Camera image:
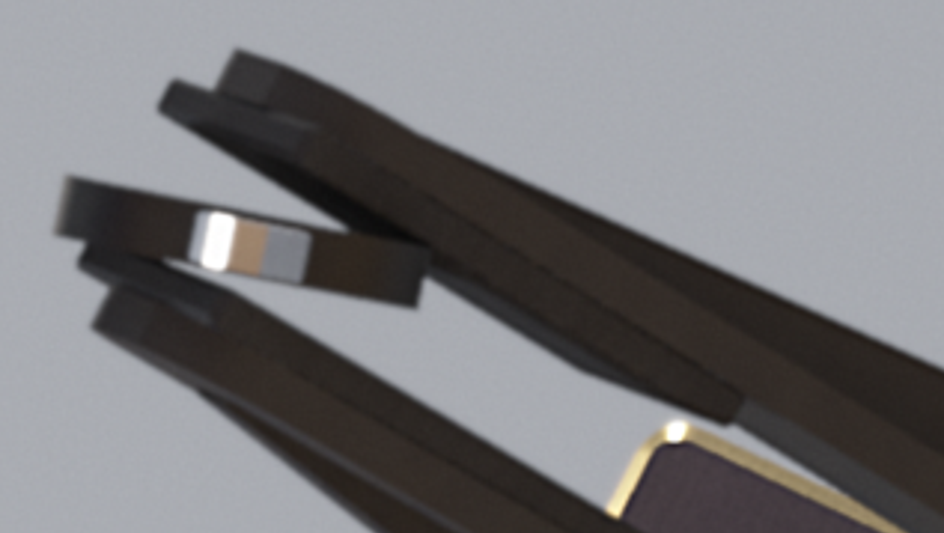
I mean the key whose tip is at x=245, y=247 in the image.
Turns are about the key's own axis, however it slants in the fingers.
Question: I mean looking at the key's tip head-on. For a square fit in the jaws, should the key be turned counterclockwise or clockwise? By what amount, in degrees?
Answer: Clockwise, 16 deg
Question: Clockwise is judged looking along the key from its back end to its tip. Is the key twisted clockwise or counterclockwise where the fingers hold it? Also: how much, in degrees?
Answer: Clockwise, 16 deg
